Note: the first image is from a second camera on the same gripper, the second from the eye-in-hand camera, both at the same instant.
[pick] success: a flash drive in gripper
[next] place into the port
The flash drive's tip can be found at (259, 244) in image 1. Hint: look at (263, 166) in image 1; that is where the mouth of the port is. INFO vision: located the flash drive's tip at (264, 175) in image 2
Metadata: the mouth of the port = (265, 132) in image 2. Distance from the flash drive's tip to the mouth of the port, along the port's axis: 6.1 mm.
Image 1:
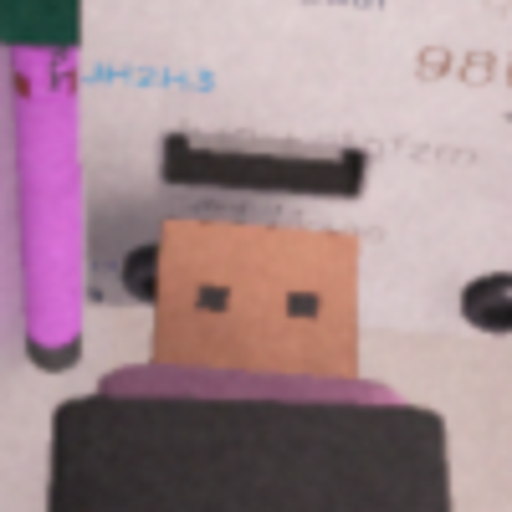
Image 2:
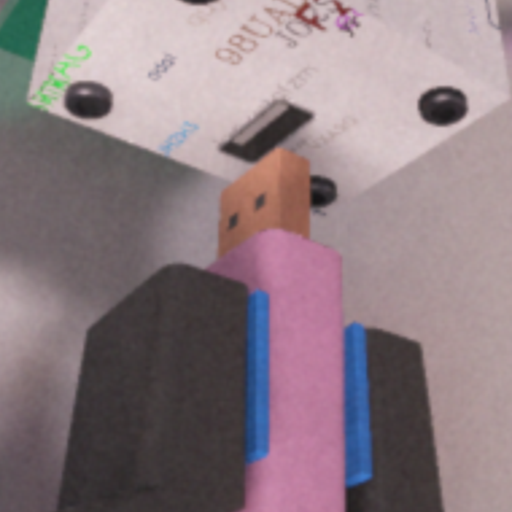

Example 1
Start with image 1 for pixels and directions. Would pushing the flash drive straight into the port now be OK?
Yes. It's lined up and straight, so guide it straight in.
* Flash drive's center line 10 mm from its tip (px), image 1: (251, 384)
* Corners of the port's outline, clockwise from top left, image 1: (163, 132), (368, 149), (358, 199), (161, 183)
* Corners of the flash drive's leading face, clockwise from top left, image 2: (219, 191), (278, 145), (311, 159), (250, 203)
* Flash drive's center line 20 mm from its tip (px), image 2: (259, 335)
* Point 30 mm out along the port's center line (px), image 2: (257, 369)
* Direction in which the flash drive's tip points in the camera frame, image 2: [0.03, -0.91, 0.42]
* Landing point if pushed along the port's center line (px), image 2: (265, 132)
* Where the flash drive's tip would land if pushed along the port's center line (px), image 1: (263, 166)
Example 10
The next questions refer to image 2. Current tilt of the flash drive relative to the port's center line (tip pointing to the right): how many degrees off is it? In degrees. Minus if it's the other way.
0
